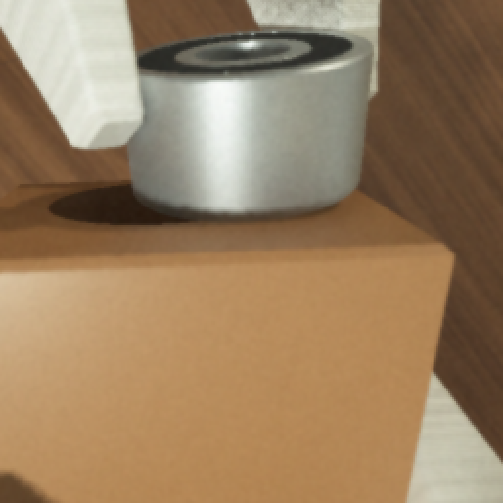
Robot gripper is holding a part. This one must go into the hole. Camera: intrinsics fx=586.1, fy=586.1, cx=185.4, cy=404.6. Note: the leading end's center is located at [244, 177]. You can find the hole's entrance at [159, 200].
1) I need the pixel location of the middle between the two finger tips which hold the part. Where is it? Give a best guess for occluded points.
[239, 123]
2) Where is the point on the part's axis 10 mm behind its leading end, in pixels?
[242, 93]
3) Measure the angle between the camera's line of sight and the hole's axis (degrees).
80
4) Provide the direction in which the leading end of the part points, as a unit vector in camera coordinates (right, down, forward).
[0.08, 0.77, 0.63]
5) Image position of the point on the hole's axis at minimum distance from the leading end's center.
[157, 178]
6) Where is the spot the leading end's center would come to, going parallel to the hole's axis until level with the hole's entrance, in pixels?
[243, 199]
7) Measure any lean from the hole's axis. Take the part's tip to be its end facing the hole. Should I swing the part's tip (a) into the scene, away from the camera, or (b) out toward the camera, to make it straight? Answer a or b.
b
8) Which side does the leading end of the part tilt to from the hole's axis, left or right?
right
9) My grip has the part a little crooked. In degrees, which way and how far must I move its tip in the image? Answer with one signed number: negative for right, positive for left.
2°
